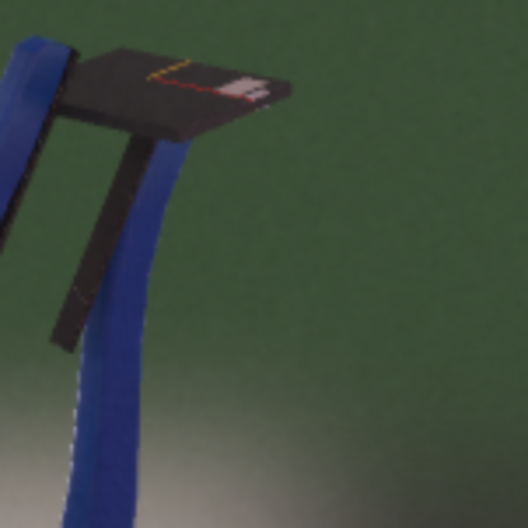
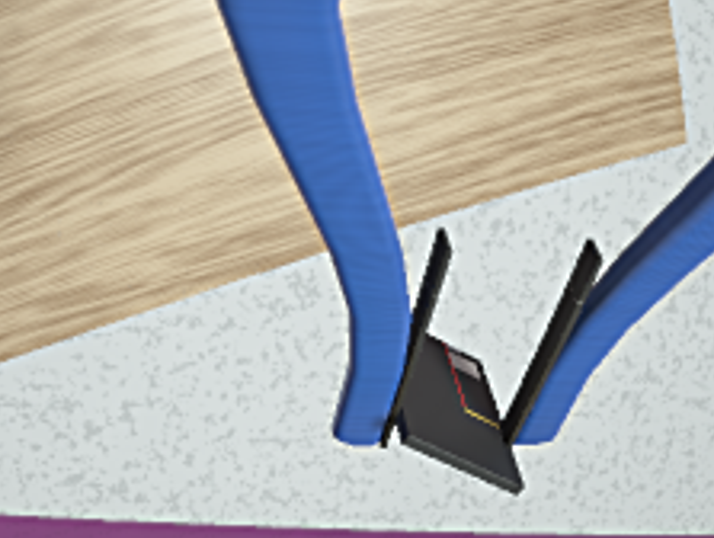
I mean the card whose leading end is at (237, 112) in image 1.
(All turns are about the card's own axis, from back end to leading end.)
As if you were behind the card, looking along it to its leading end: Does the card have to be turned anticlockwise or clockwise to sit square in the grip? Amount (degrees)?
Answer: 26.1° anticlockwise

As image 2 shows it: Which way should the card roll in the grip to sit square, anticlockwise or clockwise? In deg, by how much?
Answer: 26.1° anticlockwise
